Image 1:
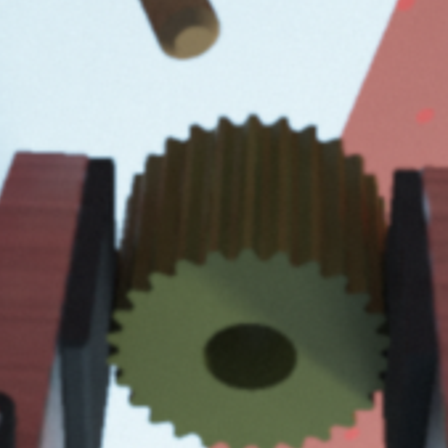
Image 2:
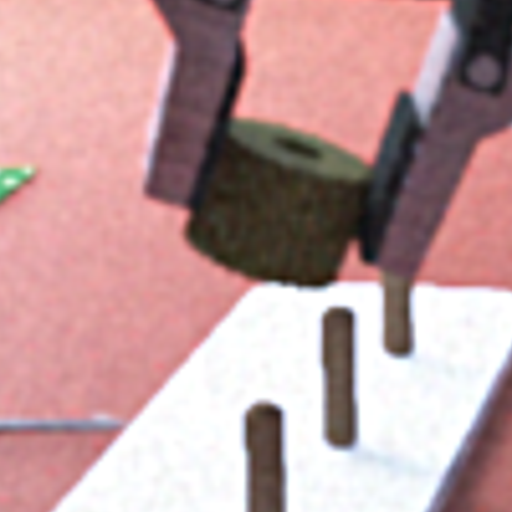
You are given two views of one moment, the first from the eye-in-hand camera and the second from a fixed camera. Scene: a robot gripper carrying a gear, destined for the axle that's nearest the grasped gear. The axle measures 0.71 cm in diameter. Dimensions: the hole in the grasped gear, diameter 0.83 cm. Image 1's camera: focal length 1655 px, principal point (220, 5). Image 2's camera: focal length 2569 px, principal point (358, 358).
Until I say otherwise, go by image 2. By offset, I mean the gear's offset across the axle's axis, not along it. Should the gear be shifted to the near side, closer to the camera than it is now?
Yes

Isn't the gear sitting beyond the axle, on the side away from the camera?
Yes

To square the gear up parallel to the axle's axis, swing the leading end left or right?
Right

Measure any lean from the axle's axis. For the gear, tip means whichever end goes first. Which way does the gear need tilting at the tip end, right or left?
Right

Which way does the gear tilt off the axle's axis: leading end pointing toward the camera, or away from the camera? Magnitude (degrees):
3° away
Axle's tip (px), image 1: (193, 42)
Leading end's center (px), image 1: (254, 215)
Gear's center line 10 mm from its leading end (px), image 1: (252, 288)
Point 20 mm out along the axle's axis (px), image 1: (252, 168)
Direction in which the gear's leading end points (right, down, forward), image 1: [0.04, -0.56, 0.83]
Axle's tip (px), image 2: (263, 401)
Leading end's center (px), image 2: (259, 258)
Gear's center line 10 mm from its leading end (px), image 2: (279, 199)
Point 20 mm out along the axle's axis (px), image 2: (260, 276)
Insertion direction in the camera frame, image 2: [0.01, 0.96, 0.30]
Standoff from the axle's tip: 2.1 cm
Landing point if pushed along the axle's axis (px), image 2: (262, 391)
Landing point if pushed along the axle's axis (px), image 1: (192, 78)
